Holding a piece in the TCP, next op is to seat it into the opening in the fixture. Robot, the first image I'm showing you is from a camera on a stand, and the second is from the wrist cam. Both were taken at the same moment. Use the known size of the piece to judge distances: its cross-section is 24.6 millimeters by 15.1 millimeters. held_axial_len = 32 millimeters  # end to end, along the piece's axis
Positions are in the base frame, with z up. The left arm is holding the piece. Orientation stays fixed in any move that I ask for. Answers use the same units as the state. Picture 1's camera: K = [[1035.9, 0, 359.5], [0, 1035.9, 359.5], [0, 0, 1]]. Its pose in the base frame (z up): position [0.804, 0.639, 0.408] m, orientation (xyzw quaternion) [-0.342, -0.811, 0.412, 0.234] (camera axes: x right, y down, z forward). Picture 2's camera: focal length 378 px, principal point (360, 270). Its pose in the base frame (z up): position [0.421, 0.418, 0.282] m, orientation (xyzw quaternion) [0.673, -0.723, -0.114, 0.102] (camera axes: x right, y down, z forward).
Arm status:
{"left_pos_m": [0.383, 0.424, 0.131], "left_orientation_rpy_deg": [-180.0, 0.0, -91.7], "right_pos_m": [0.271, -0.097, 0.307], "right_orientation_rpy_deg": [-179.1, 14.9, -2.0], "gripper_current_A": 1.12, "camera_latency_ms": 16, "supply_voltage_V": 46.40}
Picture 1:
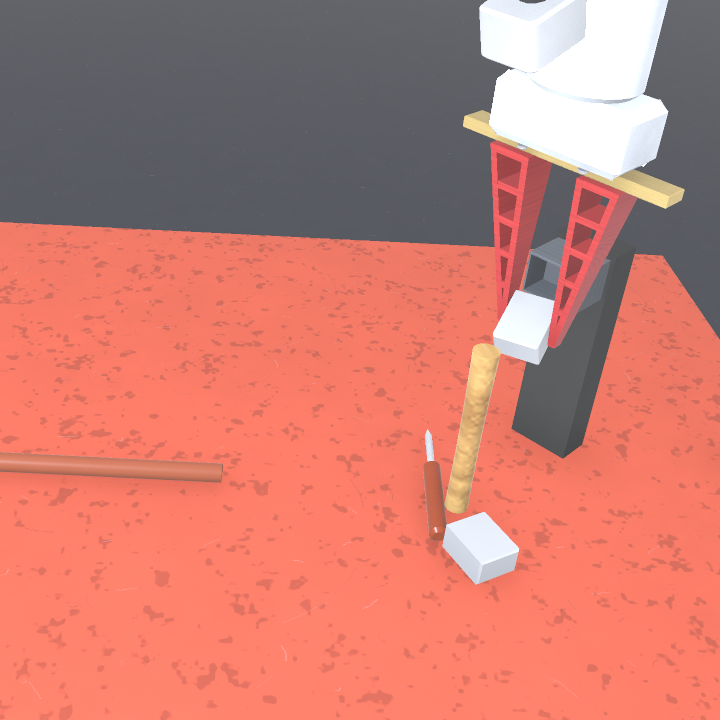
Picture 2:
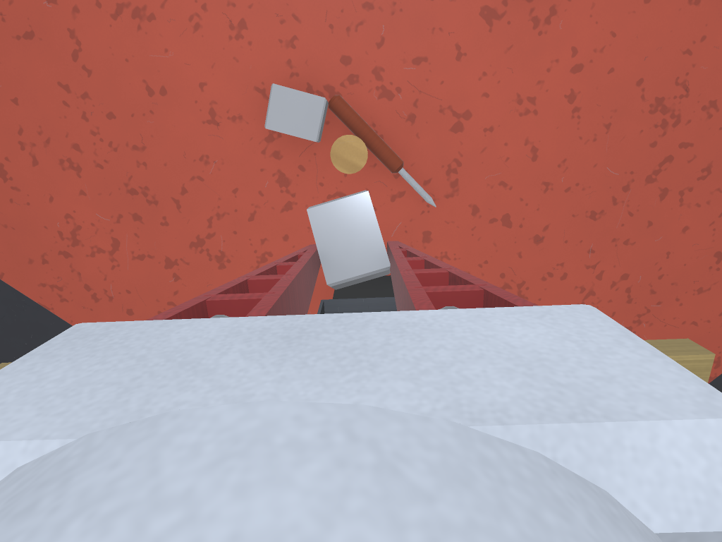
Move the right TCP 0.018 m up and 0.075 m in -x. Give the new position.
[0.196, -0.097, 0.325]
